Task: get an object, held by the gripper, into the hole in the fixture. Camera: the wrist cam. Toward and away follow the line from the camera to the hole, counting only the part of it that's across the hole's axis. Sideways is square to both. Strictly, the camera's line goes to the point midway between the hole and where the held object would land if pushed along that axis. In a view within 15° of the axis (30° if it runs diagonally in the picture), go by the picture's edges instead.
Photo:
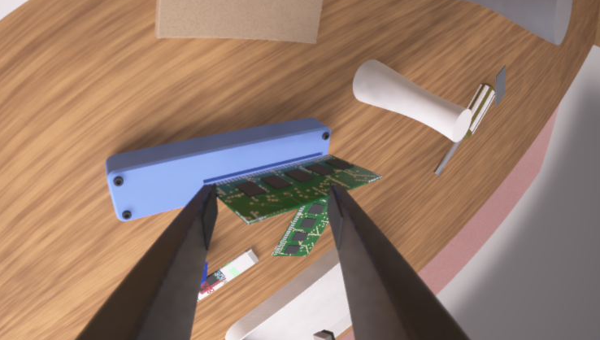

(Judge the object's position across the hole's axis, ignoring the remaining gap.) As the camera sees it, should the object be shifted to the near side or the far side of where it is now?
the far side

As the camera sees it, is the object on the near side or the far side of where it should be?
the near side

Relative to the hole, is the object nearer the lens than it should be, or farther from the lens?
Nearer

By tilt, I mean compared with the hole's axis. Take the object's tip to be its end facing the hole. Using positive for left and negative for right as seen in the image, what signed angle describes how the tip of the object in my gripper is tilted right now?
10°

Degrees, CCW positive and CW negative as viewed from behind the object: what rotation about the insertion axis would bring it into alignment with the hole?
2°

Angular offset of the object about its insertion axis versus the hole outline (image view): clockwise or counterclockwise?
clockwise

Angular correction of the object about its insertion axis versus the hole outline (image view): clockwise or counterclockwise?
counterclockwise

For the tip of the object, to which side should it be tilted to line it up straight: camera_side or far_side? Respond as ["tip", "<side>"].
["tip", "camera_side"]

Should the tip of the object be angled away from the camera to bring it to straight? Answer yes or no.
no
